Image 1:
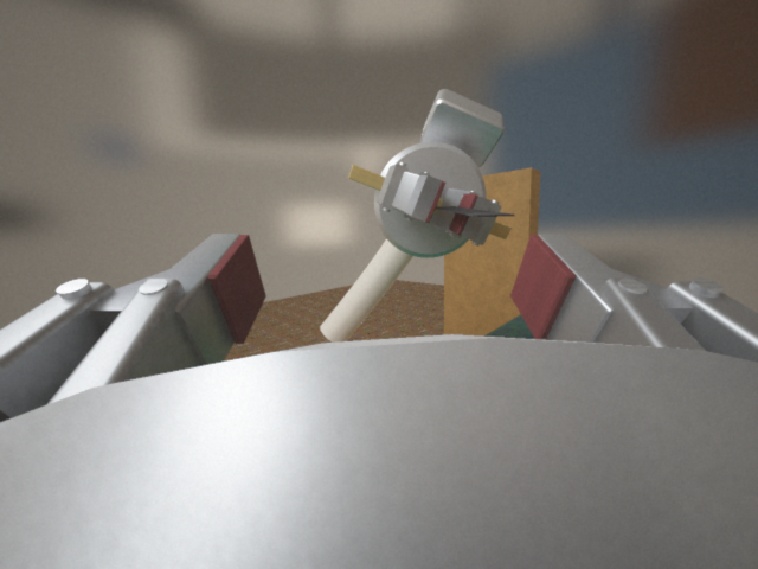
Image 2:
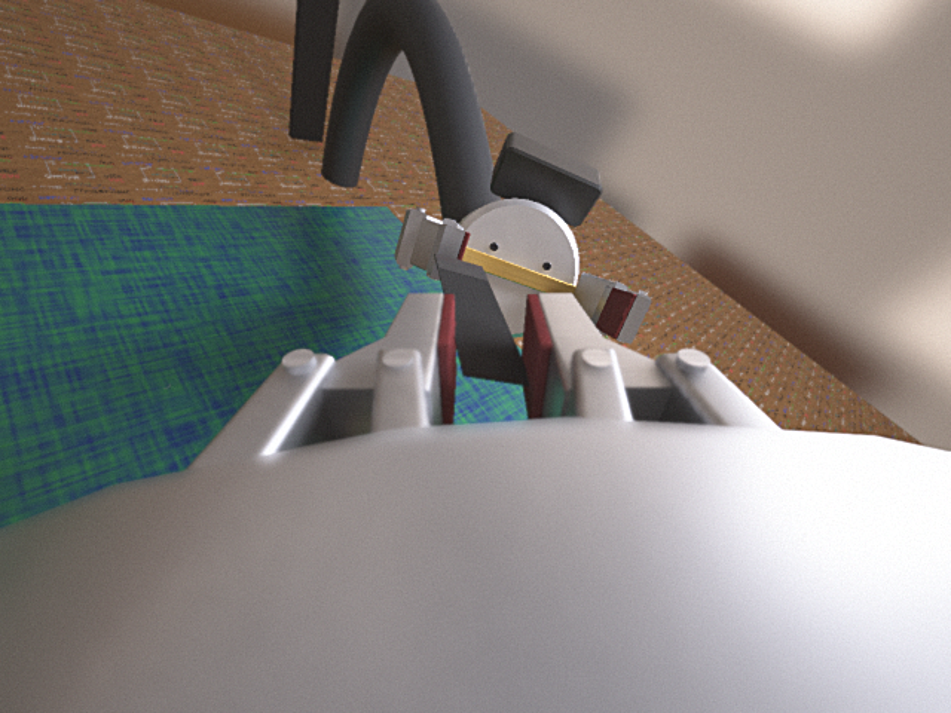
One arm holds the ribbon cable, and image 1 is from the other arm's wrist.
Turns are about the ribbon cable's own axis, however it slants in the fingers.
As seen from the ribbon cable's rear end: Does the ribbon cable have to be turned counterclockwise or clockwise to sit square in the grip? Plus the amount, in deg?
21° counterclockwise
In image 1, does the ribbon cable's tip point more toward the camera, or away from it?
toward
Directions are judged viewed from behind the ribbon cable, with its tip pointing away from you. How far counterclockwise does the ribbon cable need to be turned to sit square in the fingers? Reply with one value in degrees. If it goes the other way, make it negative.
21
